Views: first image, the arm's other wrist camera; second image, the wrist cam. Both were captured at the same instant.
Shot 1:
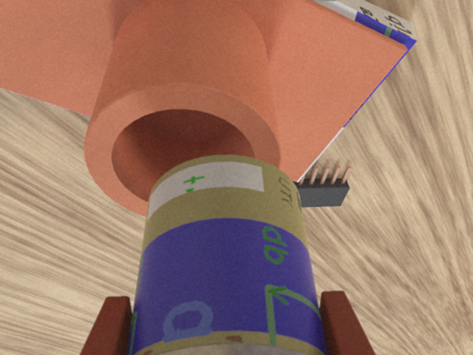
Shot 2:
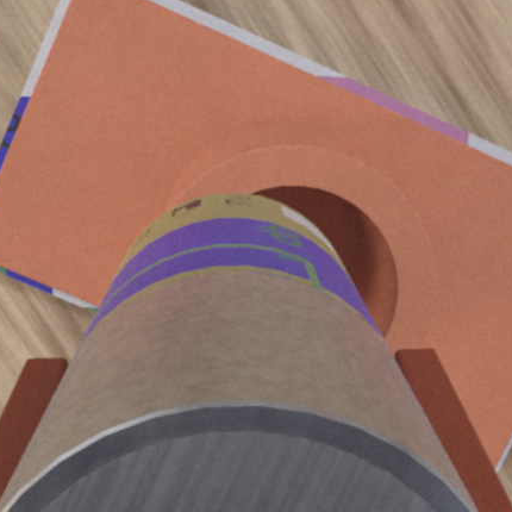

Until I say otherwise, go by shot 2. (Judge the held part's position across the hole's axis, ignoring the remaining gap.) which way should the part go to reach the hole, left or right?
right
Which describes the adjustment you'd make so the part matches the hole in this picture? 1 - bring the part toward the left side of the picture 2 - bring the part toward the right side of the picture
2
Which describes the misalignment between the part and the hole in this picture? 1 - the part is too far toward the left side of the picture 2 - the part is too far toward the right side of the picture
1
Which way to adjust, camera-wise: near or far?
Far.
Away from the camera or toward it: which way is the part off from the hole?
toward
